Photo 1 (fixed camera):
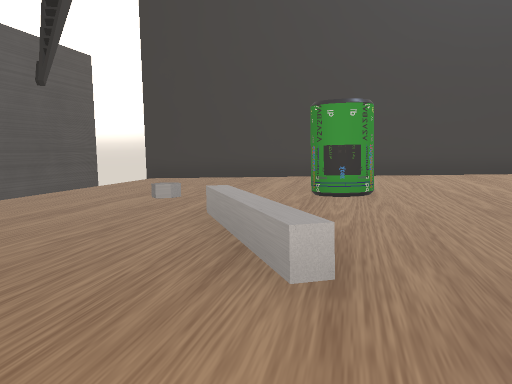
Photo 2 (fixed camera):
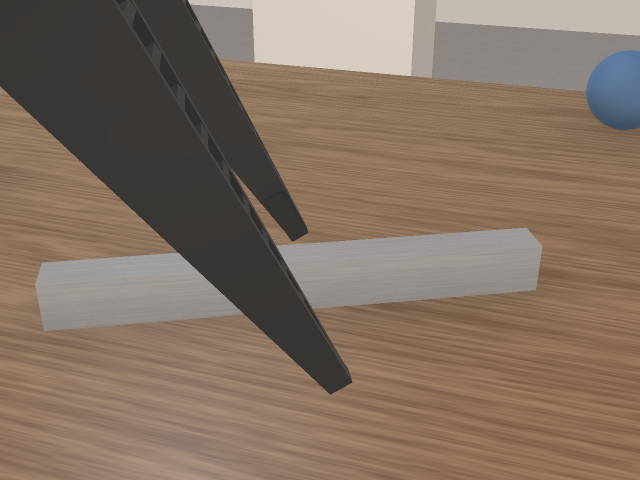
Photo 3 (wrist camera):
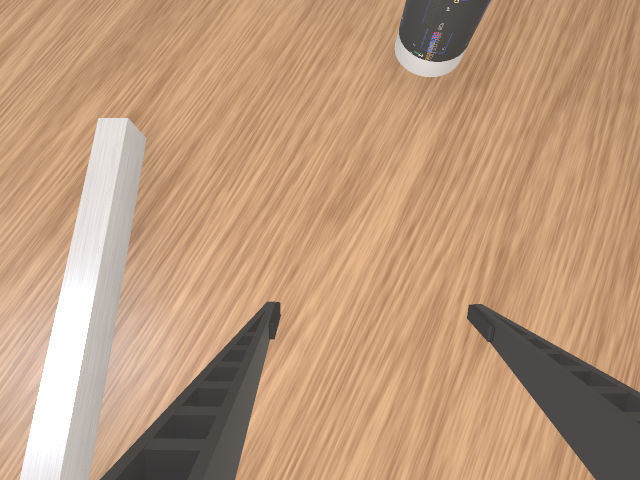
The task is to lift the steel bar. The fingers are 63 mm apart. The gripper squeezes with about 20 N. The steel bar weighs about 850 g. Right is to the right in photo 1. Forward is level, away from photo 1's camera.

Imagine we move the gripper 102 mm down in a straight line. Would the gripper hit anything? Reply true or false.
true
